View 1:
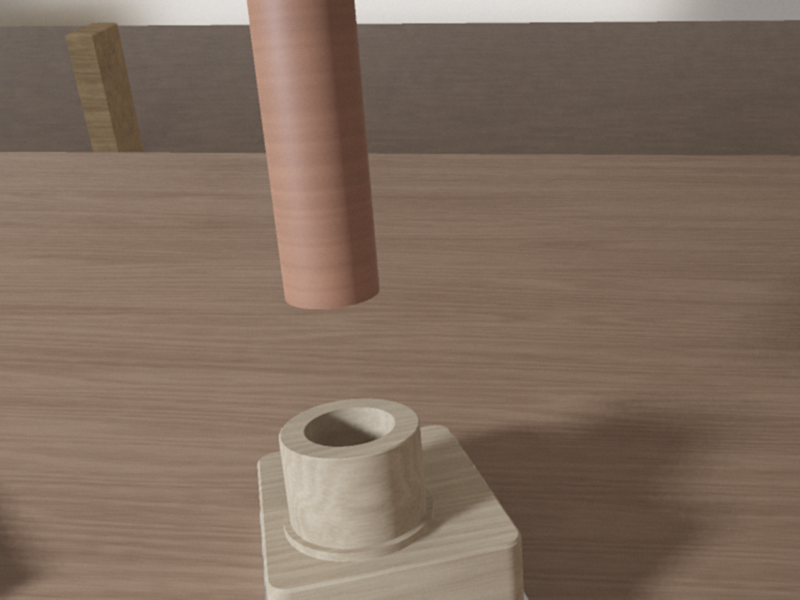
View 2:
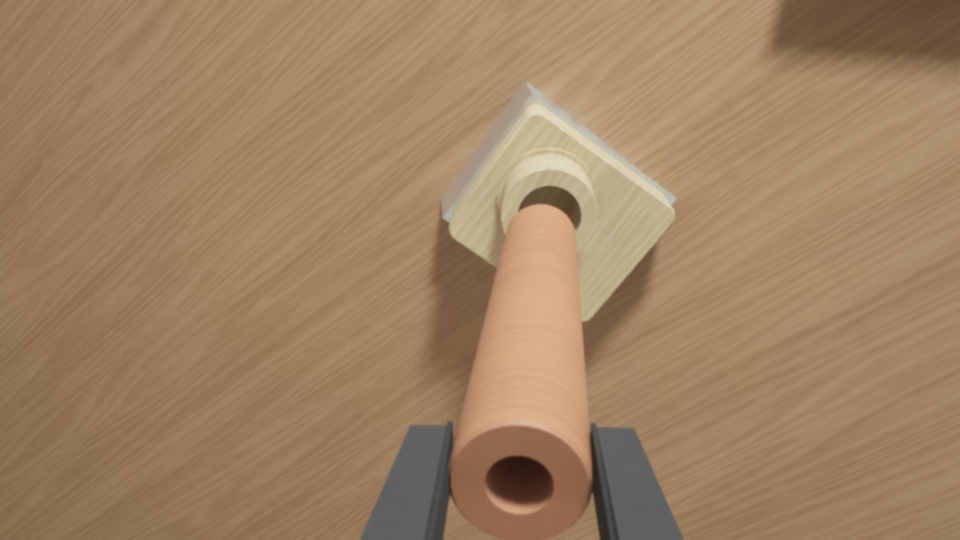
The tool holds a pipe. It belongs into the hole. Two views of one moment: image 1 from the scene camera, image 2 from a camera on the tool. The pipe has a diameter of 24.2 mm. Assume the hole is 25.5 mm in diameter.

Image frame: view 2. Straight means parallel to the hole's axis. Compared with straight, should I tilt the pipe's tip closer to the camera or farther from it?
Closer to the camera.
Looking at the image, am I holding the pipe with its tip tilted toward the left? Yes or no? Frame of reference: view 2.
No
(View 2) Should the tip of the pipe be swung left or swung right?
It should be swung left.
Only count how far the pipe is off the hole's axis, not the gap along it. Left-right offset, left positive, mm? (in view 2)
4 mm
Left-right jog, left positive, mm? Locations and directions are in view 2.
-4 mm
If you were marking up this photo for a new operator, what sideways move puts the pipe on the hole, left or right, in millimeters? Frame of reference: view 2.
Right, 4 mm
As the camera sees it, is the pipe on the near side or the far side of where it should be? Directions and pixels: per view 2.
the near side
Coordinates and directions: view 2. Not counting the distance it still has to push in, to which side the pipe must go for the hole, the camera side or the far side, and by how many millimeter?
To the far side, 5 mm.
